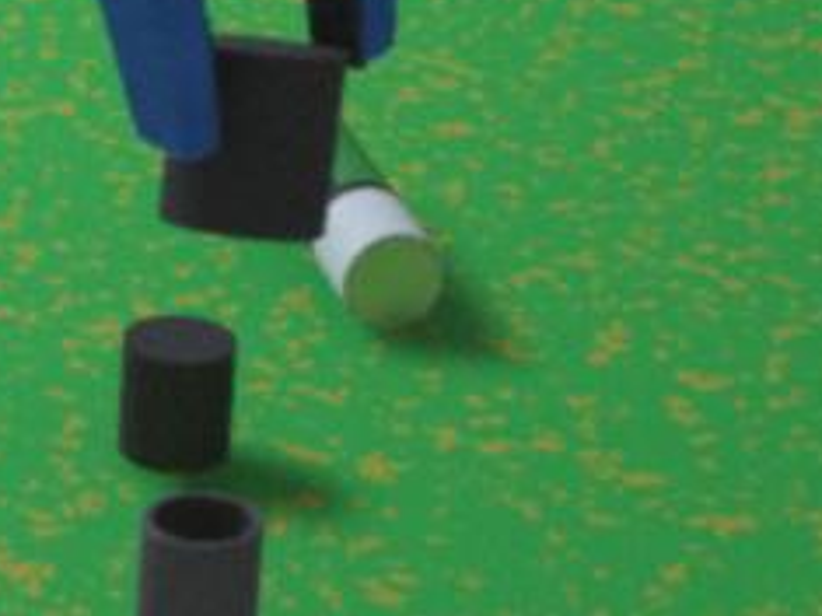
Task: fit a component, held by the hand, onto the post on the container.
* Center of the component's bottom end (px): (241, 227)
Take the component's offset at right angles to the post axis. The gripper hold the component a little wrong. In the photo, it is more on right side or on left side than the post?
Right side
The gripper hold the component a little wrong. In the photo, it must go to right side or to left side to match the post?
Left side
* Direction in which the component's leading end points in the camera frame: [-0.11, 0.97, 0.21]
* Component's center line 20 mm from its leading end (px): (260, 67)
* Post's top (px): (202, 518)
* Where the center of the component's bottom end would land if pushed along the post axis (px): (221, 529)
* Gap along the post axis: 43 mm
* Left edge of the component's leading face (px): (156, 217)
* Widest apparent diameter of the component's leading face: 169 px
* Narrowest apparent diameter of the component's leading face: 25 px
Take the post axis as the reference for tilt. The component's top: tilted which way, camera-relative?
Away from the camera.
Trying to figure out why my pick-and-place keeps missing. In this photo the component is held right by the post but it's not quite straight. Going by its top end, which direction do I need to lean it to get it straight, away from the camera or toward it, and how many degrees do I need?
Toward the camera, 15°
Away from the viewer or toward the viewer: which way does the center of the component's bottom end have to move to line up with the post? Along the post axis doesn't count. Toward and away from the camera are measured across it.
Away
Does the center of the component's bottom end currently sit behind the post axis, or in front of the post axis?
In front
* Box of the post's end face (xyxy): [141, 490, 264, 548]
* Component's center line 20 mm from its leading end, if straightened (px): (251, 76)
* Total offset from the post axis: 4 mm
